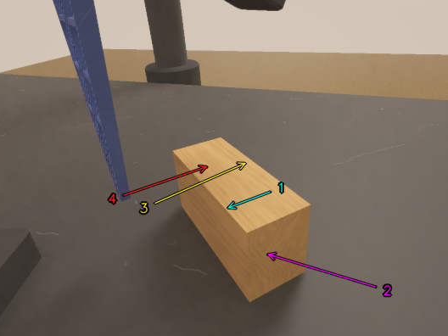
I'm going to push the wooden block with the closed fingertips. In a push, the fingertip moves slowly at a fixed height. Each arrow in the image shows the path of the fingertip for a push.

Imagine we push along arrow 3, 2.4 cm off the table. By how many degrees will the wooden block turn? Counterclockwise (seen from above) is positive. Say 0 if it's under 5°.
-48

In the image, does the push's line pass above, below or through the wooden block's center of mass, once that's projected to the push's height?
Above it

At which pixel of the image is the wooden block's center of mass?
[232, 205]

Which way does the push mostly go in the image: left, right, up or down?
right

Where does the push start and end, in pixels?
From [154, 203] to [245, 163]
